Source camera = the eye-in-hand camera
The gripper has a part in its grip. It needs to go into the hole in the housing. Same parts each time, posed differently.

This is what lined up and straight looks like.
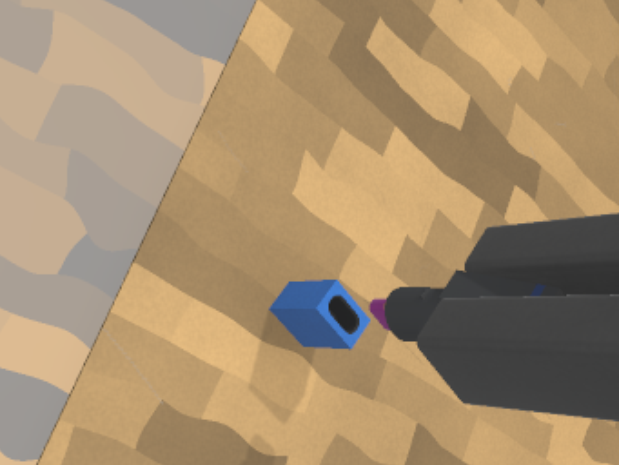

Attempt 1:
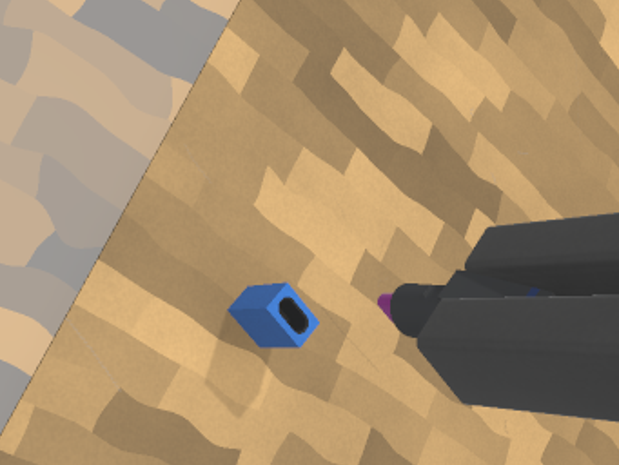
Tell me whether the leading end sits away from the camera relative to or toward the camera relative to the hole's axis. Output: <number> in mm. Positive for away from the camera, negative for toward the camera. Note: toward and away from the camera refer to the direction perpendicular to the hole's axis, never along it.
+3.1
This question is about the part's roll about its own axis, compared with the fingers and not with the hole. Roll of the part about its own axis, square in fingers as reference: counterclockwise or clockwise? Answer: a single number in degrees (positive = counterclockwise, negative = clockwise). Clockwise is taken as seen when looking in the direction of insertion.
0
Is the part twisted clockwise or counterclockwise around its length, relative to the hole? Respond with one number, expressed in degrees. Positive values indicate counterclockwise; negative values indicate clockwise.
+3
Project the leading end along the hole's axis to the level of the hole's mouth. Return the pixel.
[306, 312]
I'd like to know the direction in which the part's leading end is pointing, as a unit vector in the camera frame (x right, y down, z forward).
[-0.53, -0.04, 0.84]

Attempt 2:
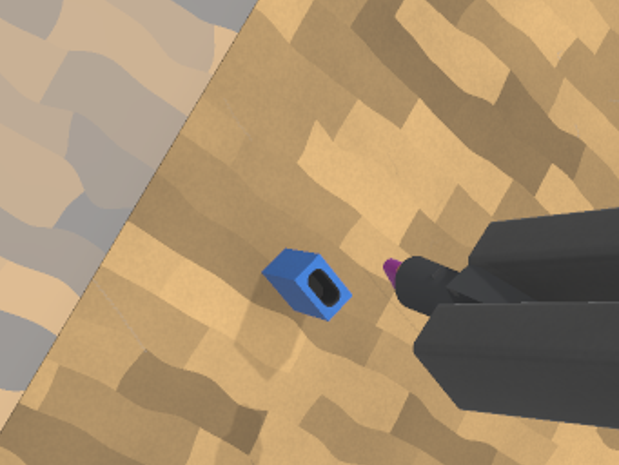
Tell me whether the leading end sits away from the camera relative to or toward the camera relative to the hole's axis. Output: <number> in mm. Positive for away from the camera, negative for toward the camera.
+3.2
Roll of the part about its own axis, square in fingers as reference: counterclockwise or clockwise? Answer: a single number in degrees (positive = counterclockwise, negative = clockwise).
-2
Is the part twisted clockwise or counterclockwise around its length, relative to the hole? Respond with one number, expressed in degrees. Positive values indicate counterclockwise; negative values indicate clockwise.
-3
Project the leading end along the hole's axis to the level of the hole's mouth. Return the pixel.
[344, 264]
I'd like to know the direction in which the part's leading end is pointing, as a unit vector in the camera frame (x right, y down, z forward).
[-0.53, -0.29, 0.80]

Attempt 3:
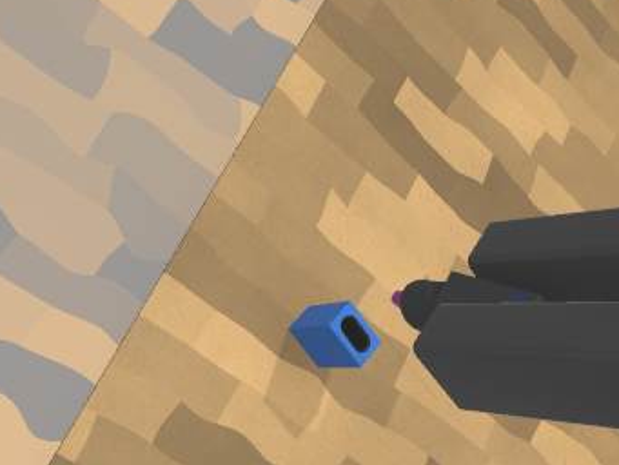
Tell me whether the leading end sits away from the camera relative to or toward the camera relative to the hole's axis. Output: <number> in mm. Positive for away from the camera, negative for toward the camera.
-1.7
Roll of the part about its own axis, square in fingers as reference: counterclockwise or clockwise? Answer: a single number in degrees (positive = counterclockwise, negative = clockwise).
+10
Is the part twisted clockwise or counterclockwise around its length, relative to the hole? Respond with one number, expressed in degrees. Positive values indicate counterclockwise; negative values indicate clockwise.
+17
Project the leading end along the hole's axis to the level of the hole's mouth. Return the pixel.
[346, 310]
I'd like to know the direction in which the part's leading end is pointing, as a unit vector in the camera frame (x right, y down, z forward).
[-0.41, -0.06, 0.91]

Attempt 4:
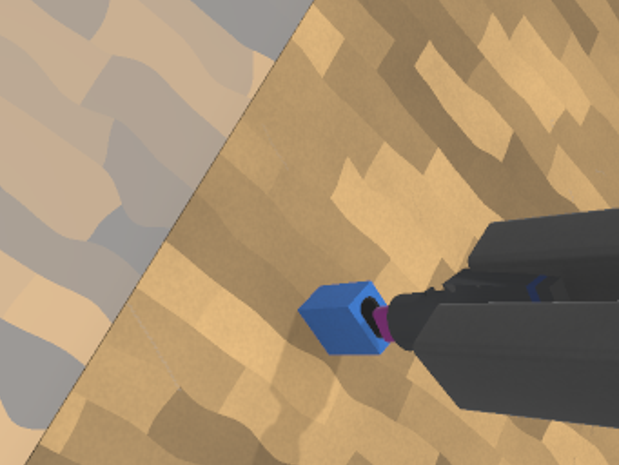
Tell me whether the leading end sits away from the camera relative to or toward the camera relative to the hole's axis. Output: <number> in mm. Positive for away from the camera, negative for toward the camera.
-0.4
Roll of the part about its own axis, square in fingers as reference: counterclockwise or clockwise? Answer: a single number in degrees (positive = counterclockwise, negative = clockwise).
-20
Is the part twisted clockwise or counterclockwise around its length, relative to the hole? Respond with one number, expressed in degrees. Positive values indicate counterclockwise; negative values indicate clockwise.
-13
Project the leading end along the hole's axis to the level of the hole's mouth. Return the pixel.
[374, 325]
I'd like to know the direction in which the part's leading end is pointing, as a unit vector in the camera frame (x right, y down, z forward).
[-0.58, 0.08, 0.81]

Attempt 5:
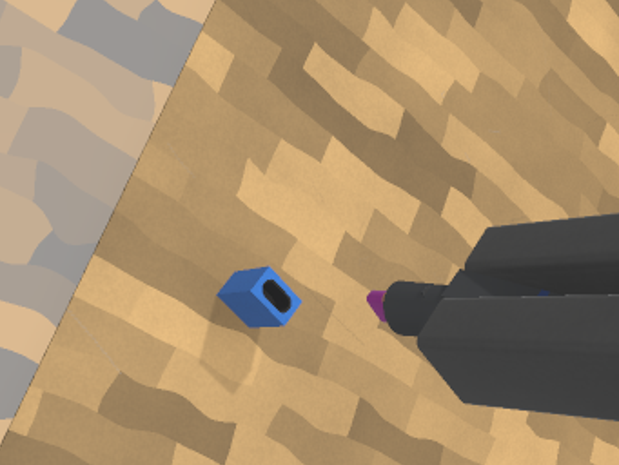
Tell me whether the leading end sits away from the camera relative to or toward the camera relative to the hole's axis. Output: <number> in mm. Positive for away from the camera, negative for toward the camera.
-3.9
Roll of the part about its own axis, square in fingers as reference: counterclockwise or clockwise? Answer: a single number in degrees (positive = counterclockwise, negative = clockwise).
-1
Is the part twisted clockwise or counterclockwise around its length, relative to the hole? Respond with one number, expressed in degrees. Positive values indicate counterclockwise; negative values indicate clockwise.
-1
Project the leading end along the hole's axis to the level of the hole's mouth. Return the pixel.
[262, 314]
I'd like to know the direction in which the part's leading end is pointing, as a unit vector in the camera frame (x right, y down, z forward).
[-0.63, -0.07, 0.77]

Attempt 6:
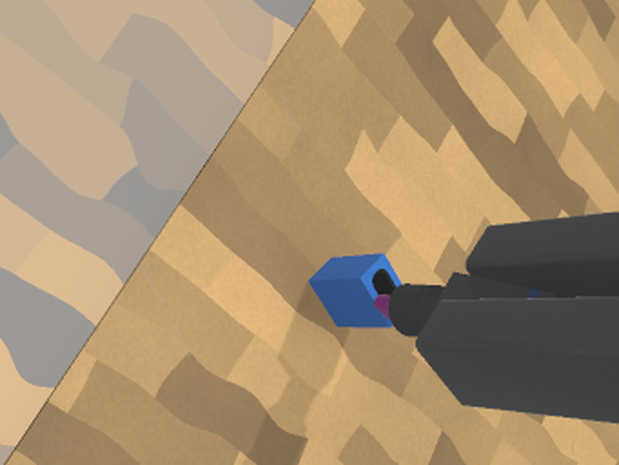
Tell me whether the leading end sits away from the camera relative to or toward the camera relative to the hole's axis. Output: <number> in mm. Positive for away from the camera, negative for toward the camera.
-0.9
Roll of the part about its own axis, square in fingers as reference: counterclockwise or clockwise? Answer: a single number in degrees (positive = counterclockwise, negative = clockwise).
+7
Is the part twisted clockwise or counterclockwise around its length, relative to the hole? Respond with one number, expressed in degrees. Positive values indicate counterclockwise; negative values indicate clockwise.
+16
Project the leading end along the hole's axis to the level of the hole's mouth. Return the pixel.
[383, 309]
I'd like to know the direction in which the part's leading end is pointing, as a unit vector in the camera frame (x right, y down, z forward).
[-0.56, -0.04, 0.83]

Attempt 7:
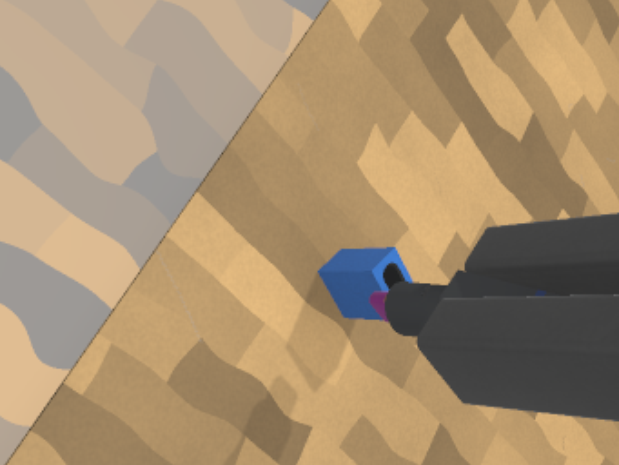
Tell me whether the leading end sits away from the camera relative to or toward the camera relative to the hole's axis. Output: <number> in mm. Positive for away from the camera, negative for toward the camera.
-5.2
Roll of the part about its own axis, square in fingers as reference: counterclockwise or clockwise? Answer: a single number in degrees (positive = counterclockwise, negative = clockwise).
+1
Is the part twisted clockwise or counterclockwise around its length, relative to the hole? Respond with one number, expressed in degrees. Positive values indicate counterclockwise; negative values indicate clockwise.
+11
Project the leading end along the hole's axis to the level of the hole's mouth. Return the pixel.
[375, 306]
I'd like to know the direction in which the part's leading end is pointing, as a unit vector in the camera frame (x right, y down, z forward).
[-0.60, -0.06, 0.79]
